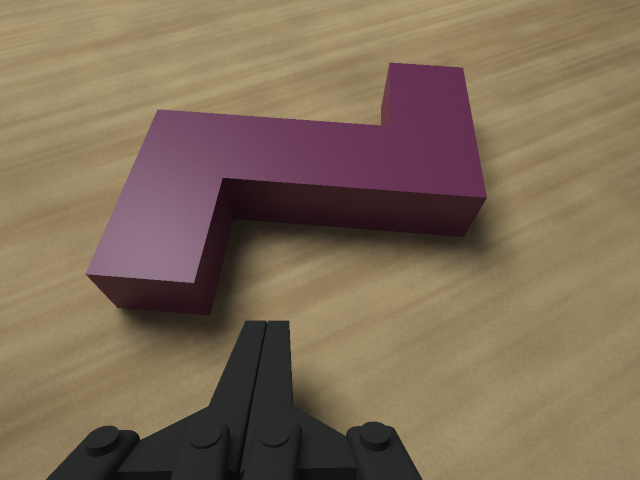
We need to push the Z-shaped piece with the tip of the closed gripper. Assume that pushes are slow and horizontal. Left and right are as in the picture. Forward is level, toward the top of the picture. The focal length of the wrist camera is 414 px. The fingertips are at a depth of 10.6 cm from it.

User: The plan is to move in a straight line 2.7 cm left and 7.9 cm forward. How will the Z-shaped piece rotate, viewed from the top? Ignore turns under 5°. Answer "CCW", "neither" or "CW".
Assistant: CW

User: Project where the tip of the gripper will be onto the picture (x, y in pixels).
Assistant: (207, 135)

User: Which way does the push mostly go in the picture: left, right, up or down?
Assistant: up

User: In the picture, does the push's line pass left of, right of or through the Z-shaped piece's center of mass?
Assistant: Left of it

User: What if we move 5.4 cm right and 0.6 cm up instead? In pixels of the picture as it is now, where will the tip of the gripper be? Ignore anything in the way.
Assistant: (484, 347)

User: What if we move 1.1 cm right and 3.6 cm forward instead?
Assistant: (313, 237)
